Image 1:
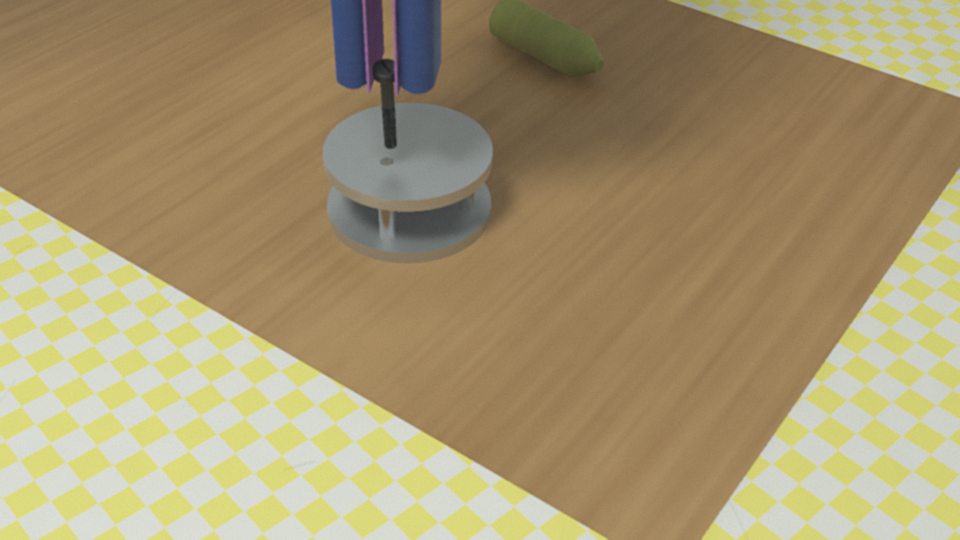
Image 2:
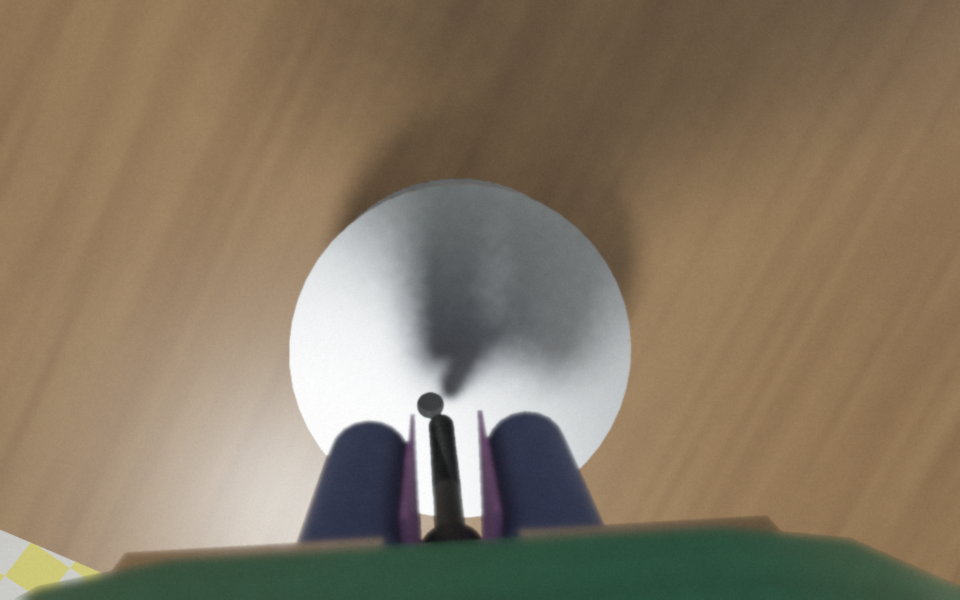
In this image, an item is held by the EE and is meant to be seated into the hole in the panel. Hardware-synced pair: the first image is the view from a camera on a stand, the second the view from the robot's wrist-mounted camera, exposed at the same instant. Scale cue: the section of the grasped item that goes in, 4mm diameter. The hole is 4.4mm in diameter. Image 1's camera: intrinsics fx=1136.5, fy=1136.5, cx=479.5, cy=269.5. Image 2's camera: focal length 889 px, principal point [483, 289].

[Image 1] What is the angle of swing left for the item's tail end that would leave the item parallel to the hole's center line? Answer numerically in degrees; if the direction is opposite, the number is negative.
-1
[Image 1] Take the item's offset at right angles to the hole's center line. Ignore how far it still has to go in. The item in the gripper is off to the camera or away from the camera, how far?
To the camera, 1 mm.
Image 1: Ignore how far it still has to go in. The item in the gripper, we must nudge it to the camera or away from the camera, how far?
Away from the camera, 1 mm.
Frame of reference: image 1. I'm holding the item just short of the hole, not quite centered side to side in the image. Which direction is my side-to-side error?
Rightward.
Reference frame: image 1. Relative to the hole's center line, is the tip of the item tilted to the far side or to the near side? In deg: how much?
Far side, 13°
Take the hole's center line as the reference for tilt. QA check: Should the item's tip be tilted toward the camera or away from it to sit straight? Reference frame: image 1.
The tip should be tilted 13° toward the camera.
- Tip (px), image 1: [390, 144]
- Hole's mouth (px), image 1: [386, 161]
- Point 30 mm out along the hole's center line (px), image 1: [383, 76]
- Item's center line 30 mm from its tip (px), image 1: [386, 71]
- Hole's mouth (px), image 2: [430, 405]
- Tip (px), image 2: [441, 424]
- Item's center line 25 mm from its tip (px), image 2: [450, 529]
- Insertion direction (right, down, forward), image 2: [-0.05, -0.16, 0.99]
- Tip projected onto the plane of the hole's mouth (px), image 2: [440, 410]
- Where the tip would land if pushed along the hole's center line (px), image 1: [391, 163]
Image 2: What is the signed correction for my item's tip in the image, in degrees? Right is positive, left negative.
2°
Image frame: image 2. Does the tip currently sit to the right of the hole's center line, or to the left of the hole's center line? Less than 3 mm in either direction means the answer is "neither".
neither
